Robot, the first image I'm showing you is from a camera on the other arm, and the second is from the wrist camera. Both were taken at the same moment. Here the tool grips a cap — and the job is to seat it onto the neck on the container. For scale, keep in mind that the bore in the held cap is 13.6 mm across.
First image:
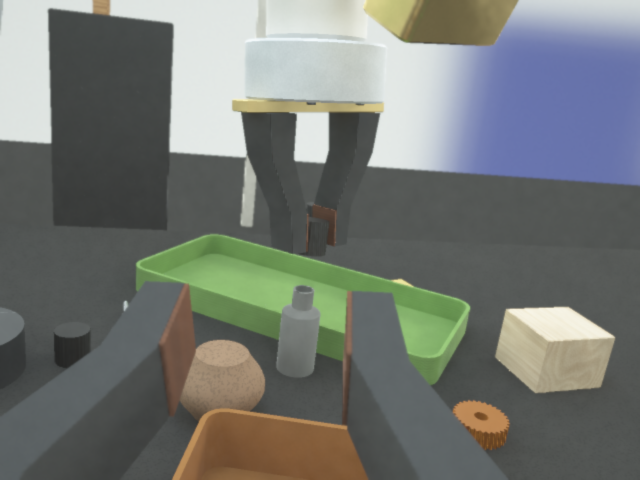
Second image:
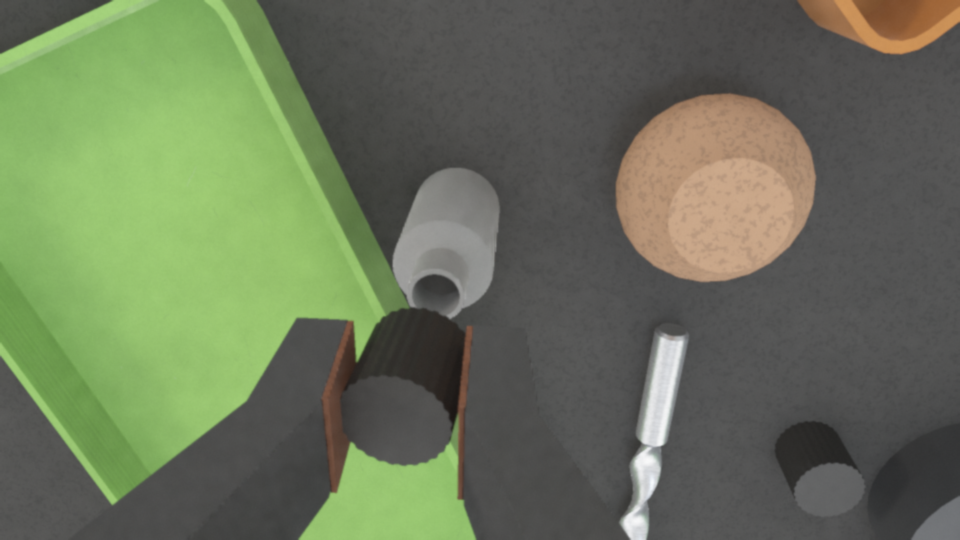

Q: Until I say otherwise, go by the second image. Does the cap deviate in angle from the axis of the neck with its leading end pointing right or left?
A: right
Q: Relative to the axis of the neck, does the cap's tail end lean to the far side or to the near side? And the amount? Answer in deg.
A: far side, 7°
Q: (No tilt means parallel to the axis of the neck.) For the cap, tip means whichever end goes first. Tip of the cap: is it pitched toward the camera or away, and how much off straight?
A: Toward, 7°
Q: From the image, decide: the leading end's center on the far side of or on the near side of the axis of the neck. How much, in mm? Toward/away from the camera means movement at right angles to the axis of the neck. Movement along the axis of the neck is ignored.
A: near side, 0.3 mm
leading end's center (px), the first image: [308, 252]
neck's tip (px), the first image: [303, 289]
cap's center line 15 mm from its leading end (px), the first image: [311, 226]
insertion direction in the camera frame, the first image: [-0.11, 0.94, 0.31]
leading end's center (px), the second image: [421, 350]
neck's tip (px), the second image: [435, 295]
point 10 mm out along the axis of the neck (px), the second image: [430, 319]
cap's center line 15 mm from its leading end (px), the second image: [400, 405]
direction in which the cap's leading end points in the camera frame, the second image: [0.17, -0.50, 0.85]
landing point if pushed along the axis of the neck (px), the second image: [435, 294]
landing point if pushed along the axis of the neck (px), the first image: [304, 289]
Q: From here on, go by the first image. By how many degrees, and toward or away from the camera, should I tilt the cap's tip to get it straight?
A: 8 degrees, away from the camera.
